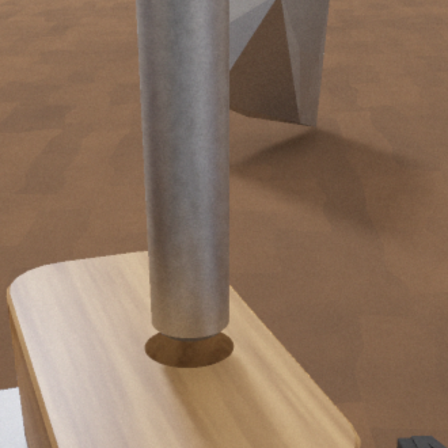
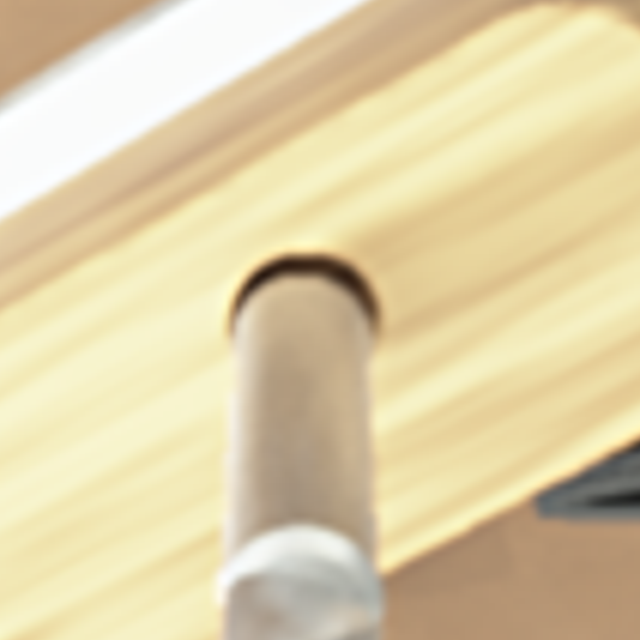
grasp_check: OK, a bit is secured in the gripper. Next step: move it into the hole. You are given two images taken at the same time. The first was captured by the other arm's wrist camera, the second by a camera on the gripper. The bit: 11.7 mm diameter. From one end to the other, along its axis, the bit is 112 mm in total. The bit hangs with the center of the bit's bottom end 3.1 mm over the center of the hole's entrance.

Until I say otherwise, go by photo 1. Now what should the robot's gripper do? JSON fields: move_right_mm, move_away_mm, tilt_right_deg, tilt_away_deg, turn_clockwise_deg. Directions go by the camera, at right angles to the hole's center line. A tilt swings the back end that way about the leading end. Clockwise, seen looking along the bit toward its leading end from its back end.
{"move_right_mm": -0.3, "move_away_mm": -0.2, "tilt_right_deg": 0, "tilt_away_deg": 0, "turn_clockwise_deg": 0}
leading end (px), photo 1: [190, 327]
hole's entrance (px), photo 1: [189, 346]
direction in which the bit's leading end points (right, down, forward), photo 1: [0.03, 0.87, 0.48]
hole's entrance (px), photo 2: [305, 325]
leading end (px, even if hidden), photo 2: [301, 337]
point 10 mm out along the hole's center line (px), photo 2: [305, 371]
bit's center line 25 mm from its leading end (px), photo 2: [301, 460]
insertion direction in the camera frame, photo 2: [0.00, -0.59, 0.81]
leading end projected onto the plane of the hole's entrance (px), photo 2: [301, 323]
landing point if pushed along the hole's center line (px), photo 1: [191, 345]
